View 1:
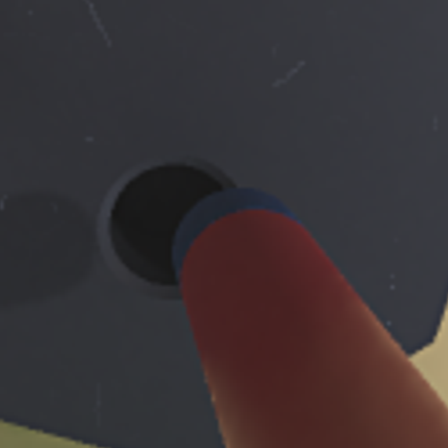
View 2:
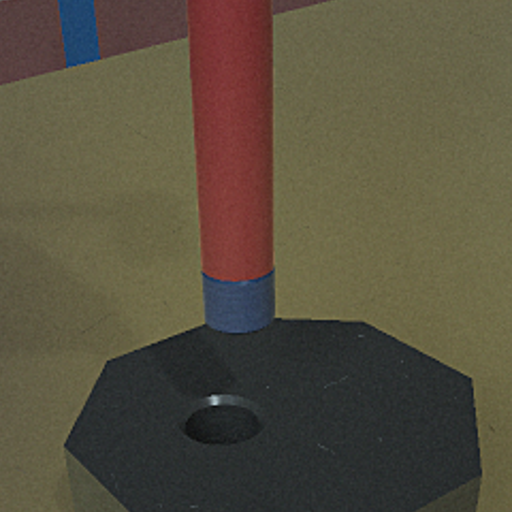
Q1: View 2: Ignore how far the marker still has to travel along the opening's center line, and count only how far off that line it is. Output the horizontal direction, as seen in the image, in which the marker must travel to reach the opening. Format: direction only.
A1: left
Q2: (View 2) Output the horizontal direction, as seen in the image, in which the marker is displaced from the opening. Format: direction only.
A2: right
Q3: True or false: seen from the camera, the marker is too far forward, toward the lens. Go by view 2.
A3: True
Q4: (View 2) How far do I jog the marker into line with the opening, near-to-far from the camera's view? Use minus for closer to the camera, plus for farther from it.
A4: +5.4 mm
